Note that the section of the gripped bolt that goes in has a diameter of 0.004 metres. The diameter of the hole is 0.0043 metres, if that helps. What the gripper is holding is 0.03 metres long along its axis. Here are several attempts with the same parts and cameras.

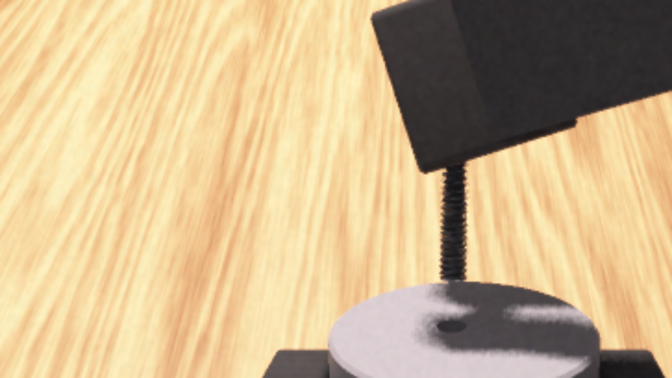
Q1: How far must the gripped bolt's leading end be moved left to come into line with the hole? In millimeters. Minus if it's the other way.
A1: 0

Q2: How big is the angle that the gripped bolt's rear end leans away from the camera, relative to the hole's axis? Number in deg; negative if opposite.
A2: 10

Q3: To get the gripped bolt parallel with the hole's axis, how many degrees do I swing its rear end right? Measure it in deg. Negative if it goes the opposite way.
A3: -1
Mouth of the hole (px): (451, 326)
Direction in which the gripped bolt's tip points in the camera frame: [-0.02, 0.99, 0.17]

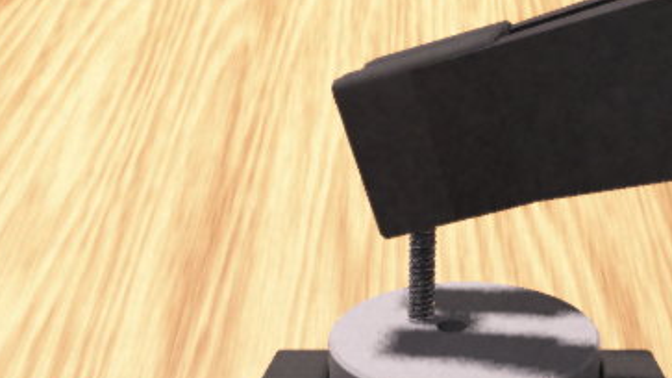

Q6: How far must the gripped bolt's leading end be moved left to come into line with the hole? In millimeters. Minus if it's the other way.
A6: -4

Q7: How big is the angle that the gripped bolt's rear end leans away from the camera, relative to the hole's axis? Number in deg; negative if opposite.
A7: 0

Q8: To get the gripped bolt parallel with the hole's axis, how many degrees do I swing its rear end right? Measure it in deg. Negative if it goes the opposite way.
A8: -2
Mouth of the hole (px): (451, 326)
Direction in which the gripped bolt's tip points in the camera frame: [-0.04, 0.94, 0.35]

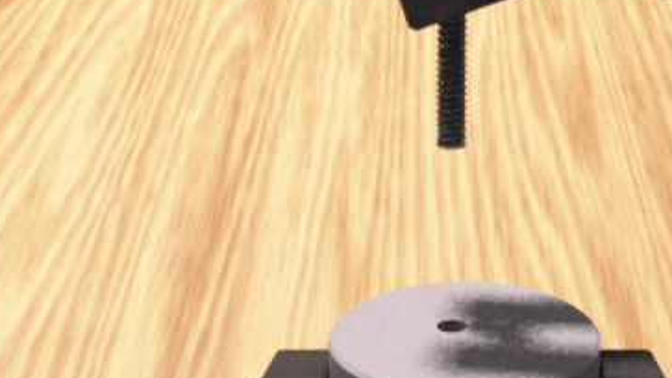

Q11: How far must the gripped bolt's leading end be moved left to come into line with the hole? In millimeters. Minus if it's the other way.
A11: 0

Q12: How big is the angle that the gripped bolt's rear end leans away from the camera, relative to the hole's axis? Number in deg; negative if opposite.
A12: -2

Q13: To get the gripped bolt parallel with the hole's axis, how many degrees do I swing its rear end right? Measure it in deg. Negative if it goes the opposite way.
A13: -1
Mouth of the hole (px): (451, 326)
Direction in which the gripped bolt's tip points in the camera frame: [-0.02, 0.92, 0.38]

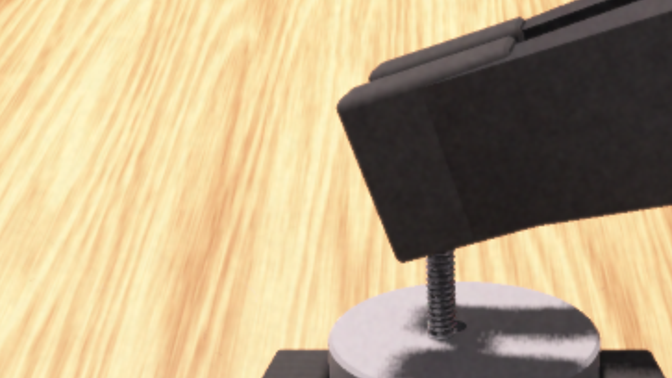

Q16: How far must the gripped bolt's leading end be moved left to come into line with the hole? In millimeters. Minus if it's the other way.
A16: -1

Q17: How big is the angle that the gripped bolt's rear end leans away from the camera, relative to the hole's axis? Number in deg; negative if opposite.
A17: -4

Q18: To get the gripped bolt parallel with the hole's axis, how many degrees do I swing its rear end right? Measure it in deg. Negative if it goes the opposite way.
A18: 1
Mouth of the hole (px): (451, 326)
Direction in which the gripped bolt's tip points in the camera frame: [0.00, 0.91, 0.41]

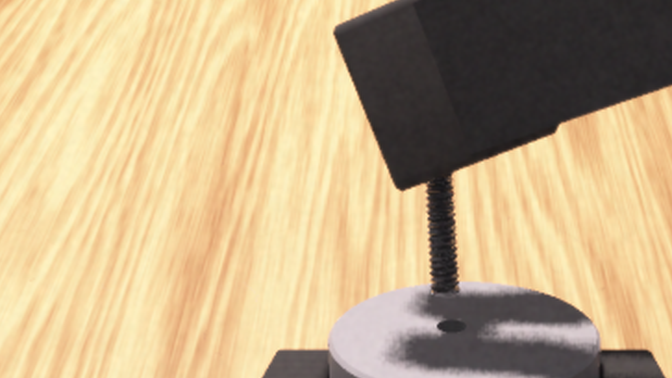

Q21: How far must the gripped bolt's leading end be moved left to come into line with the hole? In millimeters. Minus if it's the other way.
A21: -1

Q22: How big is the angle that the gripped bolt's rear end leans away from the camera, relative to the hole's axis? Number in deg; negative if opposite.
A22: 8

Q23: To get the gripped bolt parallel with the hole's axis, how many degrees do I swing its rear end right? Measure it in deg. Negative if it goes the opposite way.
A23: 3
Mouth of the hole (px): (451, 326)
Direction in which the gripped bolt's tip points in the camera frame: [0.05, 0.98, 0.22]

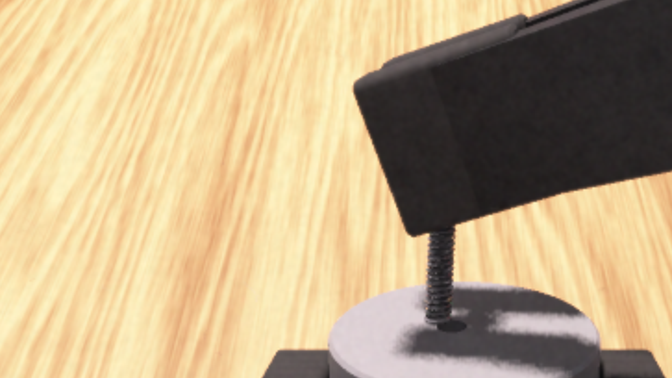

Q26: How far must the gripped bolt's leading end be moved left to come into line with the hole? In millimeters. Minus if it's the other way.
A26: -2

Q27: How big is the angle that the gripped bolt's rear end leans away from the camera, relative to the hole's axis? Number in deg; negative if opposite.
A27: 1

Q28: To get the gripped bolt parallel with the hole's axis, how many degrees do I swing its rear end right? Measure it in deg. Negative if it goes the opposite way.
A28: -3
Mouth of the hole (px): (451, 326)
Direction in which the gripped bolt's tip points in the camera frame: [-0.06, 0.94, 0.32]

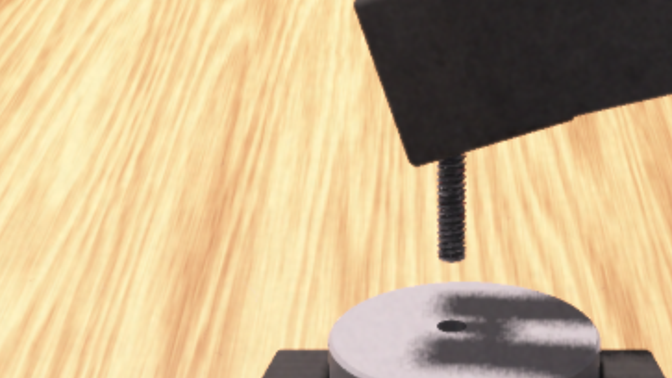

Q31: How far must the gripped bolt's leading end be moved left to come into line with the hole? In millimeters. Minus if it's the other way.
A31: 0

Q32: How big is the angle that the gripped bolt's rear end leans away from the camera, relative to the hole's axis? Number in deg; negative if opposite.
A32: 0

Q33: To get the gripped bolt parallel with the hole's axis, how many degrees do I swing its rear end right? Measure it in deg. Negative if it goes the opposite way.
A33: 0
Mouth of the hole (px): (451, 326)
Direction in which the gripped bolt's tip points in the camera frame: [-0.01, 0.94, 0.34]

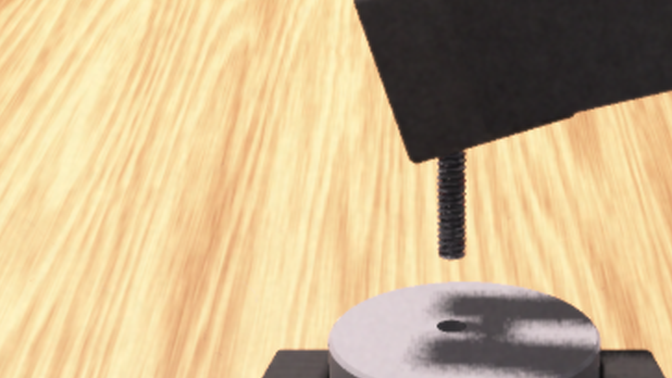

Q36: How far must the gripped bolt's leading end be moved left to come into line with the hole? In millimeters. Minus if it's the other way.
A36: 0

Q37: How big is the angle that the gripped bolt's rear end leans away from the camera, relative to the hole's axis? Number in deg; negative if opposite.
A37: 0

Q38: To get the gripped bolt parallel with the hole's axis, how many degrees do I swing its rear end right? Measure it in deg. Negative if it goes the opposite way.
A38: 0
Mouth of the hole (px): (451, 326)
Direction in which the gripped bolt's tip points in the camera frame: [-0.01, 0.94, 0.35]
